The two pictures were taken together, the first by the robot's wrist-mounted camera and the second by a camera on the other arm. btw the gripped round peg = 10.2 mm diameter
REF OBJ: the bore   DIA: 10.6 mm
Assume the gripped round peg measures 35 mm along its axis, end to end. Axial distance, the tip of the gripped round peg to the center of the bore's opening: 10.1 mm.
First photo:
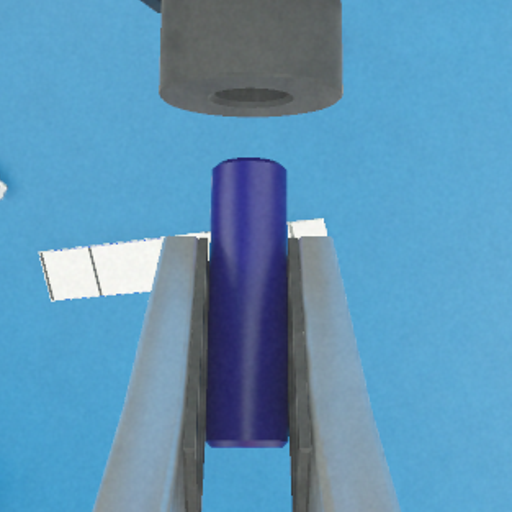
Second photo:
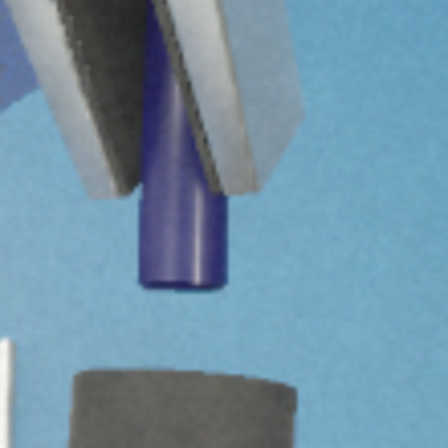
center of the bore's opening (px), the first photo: (251, 98)
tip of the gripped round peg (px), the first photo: (249, 166)
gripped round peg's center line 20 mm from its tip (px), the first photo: (248, 318)
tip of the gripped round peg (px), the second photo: (182, 290)
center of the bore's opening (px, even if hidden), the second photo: (185, 381)
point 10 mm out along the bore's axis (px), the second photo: (190, 295)
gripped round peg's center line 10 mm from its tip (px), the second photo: (184, 202)
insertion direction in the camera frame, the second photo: [-0.05, 0.99, -0.14]
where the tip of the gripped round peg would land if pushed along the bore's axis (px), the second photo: (176, 379)
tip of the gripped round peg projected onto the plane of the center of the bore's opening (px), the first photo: (249, 94)
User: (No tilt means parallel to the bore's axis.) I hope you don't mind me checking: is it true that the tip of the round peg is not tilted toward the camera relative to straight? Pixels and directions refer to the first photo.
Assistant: Yes
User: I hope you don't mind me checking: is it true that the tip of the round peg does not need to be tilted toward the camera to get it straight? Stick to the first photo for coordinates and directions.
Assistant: No
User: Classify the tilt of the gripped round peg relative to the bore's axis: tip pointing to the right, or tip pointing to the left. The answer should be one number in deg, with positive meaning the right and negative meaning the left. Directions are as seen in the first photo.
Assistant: 0.3
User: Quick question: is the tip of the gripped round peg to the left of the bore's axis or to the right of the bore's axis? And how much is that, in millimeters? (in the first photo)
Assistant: left, 0.2 mm
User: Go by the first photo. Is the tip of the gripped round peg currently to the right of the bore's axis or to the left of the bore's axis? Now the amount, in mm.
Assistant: left, 0.2 mm
